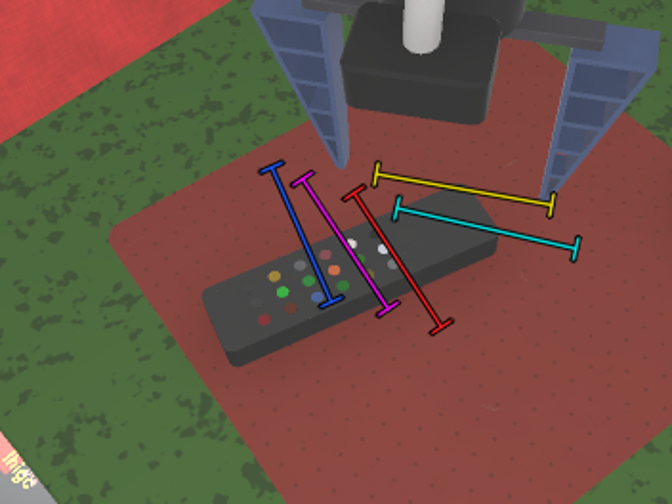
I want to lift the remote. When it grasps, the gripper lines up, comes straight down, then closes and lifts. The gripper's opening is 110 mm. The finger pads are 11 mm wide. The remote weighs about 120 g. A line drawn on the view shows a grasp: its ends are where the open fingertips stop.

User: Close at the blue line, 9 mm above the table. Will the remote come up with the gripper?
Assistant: No.
